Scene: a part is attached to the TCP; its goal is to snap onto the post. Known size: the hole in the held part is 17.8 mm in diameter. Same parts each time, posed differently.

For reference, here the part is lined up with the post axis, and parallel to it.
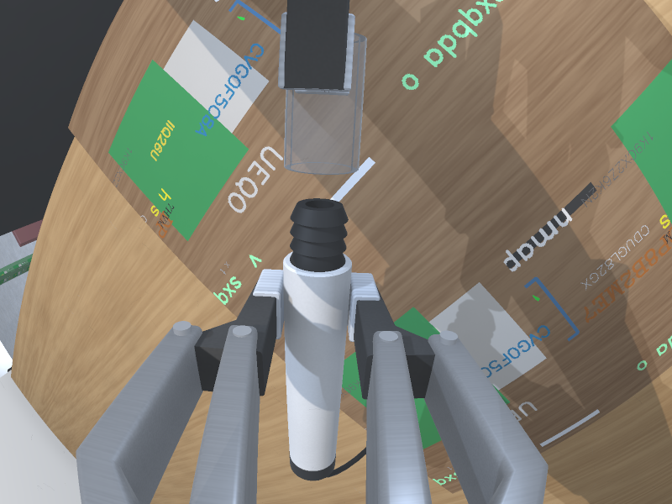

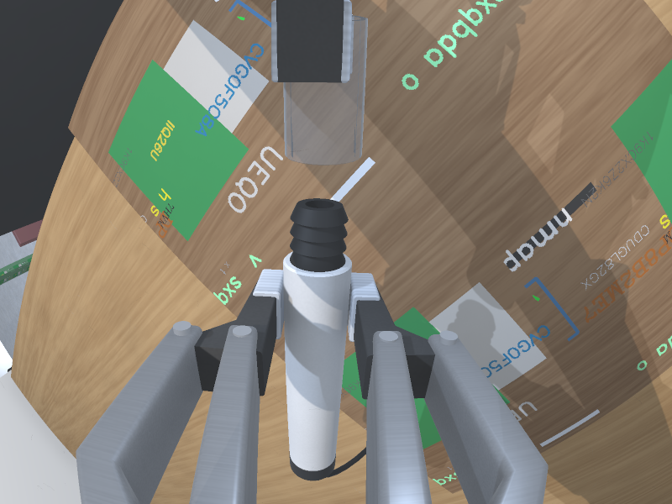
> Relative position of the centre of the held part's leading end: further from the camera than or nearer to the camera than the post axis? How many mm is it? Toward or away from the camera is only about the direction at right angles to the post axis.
2 mm nearer

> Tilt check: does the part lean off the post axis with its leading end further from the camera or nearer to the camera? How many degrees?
9° further

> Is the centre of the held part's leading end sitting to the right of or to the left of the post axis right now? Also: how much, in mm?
0 mm

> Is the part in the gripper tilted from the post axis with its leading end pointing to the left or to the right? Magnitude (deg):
2° right

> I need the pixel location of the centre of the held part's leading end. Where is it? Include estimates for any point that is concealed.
x=323, y=154

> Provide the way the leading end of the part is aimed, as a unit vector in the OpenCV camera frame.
[-0.02, 0.85, 0.52]

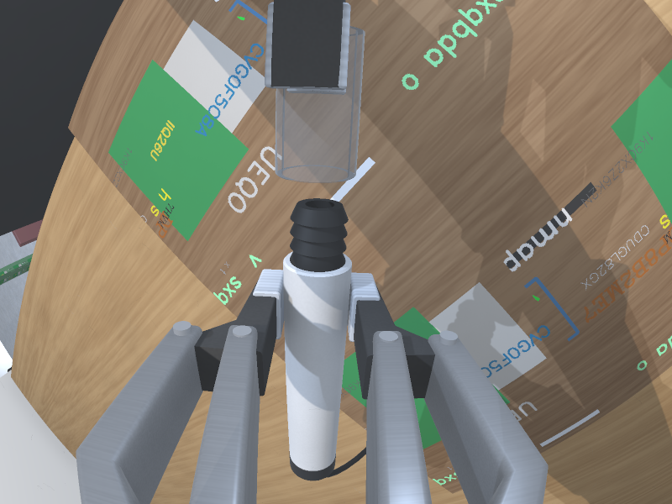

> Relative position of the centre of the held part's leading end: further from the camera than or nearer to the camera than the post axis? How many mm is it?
8 mm nearer

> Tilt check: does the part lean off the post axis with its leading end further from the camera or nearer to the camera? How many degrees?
3° further

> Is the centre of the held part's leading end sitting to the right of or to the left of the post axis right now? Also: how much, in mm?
1 mm left

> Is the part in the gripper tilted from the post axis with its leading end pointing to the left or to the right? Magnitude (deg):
0°

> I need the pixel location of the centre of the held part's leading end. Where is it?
x=315, y=173

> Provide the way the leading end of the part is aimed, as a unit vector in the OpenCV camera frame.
[-0.05, 0.90, 0.43]

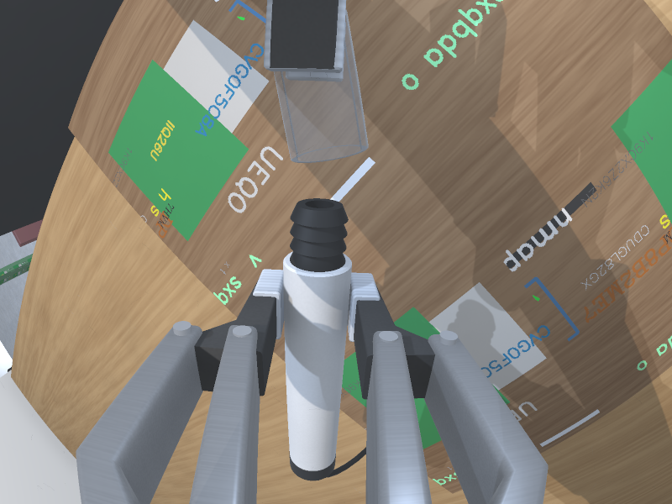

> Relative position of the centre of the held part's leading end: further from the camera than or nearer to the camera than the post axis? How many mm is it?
4 mm nearer

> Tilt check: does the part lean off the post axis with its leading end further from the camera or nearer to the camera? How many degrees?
3° further

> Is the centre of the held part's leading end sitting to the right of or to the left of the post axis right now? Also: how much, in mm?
2 mm right

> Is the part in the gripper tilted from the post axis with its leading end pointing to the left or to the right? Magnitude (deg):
12° right

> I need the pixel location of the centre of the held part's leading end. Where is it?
x=329, y=153

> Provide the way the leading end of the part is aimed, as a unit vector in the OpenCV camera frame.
[0.16, 0.89, 0.43]

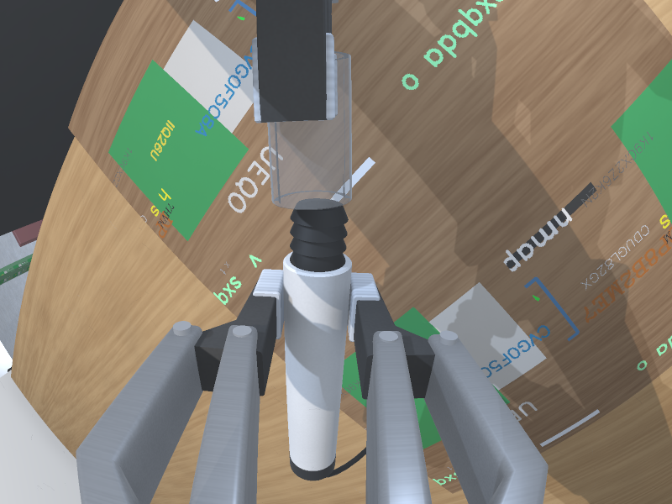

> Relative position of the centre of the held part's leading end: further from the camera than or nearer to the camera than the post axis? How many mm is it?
9 mm nearer

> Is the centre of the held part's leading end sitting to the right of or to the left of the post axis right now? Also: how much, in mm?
2 mm left

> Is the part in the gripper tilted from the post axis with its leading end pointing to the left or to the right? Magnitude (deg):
4° right

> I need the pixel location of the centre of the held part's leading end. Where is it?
x=311, y=199

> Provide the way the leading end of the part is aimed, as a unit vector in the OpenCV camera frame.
[0.01, 0.92, 0.39]

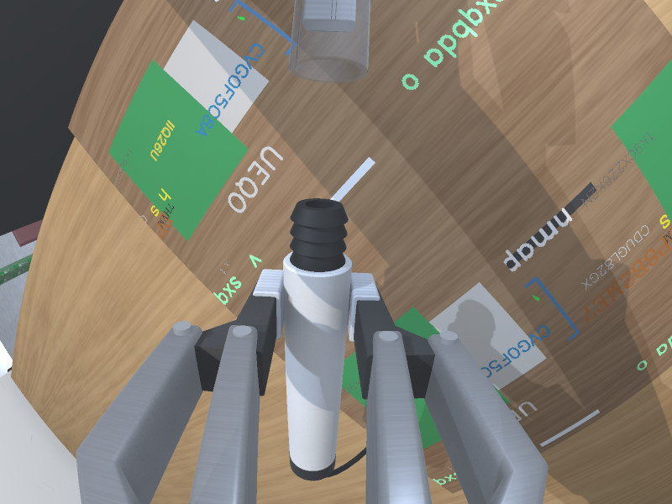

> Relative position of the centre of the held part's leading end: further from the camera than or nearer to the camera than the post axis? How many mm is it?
2 mm nearer

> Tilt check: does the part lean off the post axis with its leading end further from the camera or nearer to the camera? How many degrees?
14° nearer

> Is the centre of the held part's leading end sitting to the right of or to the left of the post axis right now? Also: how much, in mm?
1 mm right

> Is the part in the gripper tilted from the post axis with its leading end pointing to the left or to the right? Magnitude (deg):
1° left

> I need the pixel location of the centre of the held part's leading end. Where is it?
x=328, y=71

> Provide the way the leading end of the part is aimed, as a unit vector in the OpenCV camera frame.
[-0.05, 0.99, 0.15]

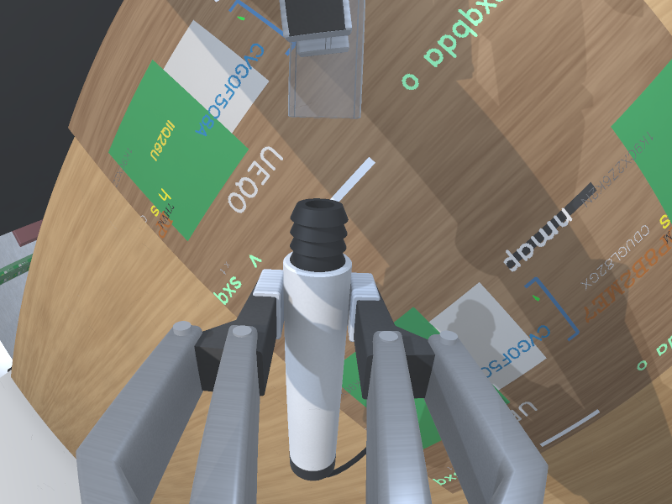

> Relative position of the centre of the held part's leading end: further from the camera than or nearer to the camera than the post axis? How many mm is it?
6 mm further

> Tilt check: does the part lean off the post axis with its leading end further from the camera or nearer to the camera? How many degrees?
0°

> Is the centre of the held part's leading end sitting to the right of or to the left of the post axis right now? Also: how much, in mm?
0 mm

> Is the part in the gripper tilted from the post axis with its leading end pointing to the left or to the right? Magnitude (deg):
1° right

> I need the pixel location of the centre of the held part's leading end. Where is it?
x=324, y=117

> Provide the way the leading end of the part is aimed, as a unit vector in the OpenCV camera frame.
[-0.03, 0.92, 0.39]

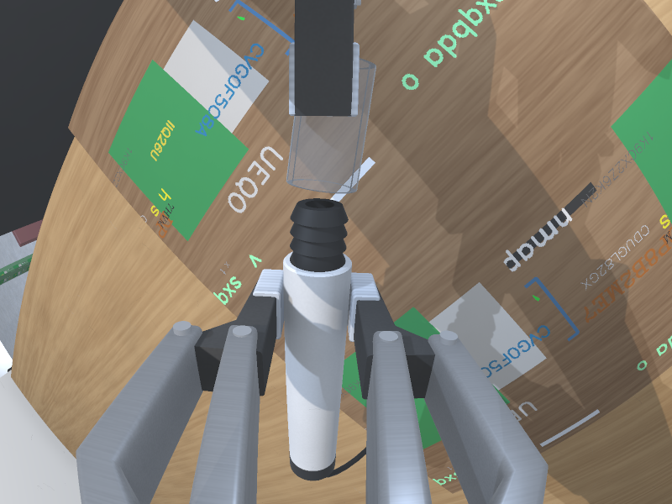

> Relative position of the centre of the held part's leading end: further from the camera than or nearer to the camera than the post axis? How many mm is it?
3 mm further

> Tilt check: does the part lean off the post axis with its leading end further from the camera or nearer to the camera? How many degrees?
3° nearer

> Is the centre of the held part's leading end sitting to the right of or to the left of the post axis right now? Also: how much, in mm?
0 mm

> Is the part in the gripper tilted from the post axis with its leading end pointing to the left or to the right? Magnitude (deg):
5° left

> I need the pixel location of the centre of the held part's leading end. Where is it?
x=321, y=185

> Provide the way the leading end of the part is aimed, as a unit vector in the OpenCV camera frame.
[-0.14, 0.93, 0.33]
